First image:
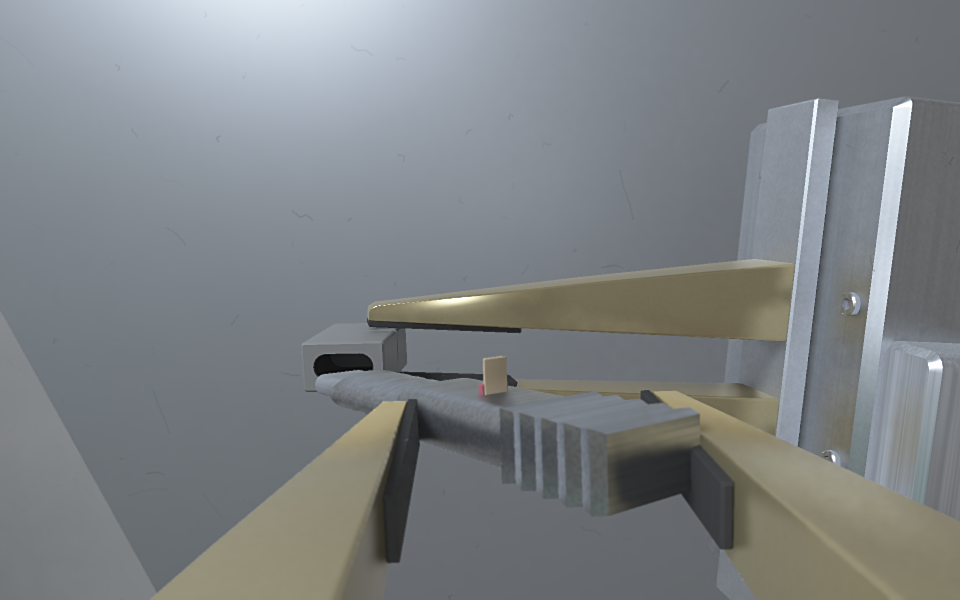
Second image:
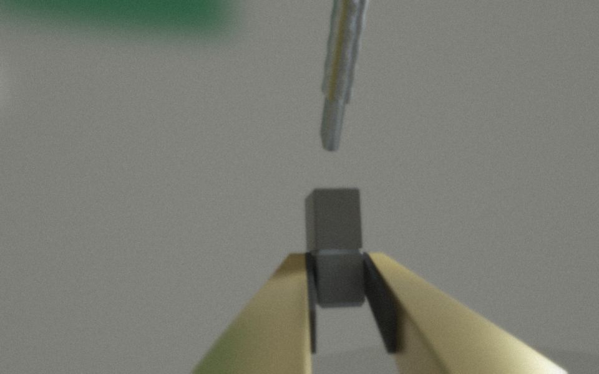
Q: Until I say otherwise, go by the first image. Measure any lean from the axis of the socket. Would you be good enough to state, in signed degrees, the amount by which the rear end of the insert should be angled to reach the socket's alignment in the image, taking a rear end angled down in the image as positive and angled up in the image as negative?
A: +5°
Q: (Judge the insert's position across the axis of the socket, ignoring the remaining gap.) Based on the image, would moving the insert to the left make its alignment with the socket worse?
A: No
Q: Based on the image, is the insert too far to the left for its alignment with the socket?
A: No
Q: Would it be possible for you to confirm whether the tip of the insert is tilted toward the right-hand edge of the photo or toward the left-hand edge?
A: It is tilted toward the left-hand edge.
